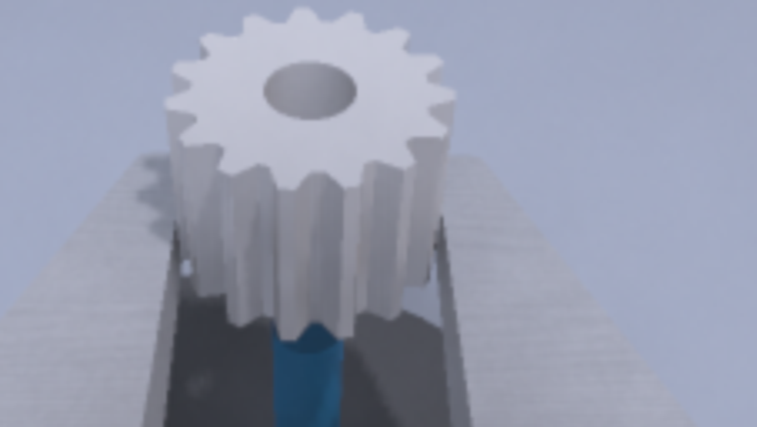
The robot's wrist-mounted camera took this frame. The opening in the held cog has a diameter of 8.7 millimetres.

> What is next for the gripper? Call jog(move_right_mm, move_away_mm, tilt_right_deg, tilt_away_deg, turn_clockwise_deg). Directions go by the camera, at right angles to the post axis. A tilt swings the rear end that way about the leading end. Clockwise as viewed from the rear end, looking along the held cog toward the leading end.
jog(0.0, -0.2, 0, 0, 0)
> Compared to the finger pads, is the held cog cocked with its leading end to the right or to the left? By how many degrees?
0°
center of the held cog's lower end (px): [308, 239]
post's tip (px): [308, 324]
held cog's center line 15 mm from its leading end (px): [309, 130]
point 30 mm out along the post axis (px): [309, 122]
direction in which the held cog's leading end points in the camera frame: [-0.01, 0.75, 0.66]
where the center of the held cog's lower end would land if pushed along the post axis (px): [308, 323]
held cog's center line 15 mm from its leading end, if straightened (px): [309, 130]
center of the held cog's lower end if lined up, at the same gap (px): [308, 240]
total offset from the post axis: 0.0 cm
